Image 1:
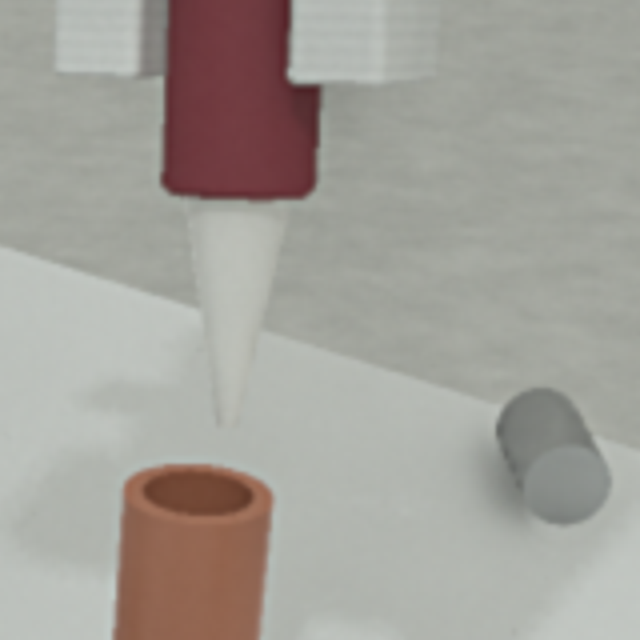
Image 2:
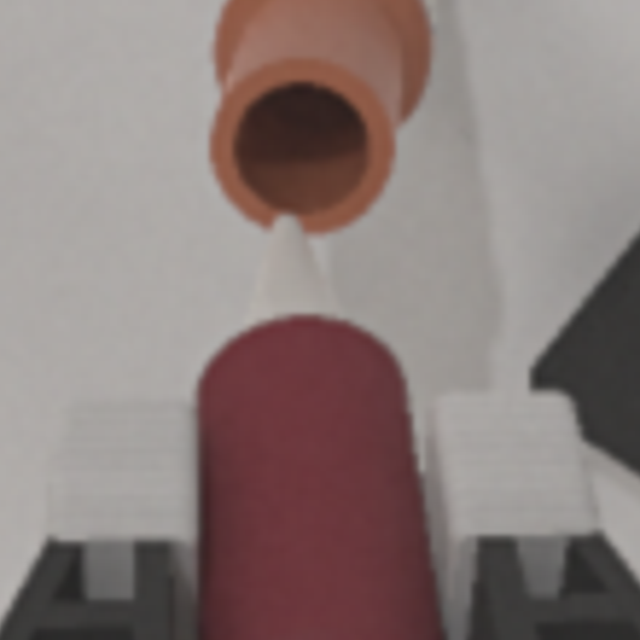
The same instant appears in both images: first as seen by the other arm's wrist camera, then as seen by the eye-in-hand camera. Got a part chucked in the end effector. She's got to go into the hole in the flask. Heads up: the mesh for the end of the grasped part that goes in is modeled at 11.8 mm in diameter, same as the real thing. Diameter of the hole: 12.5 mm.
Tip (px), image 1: (227, 425)
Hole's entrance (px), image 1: (198, 493)
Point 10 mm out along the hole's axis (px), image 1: (205, 410)
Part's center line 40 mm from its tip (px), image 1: (244, 62)
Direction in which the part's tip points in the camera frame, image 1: [-0.02, 0.98, 0.22]
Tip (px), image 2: (286, 225)
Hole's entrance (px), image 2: (301, 149)
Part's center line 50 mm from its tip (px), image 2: (317, 599)
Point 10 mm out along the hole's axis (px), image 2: (293, 185)
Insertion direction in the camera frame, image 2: [0.13, -0.47, 0.87]
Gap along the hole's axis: 6.6 mm
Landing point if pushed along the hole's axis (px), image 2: (291, 201)
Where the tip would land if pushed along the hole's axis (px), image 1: (222, 479)

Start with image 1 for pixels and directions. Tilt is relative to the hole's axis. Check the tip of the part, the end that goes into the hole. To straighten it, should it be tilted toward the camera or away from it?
Away from it

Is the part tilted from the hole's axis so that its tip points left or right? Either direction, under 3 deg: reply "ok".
ok

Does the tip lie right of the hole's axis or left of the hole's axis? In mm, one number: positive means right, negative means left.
2.5

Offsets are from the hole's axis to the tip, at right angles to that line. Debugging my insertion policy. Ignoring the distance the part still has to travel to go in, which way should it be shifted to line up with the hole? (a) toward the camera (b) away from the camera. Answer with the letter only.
a

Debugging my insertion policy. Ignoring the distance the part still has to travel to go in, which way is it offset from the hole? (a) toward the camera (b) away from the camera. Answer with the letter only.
b
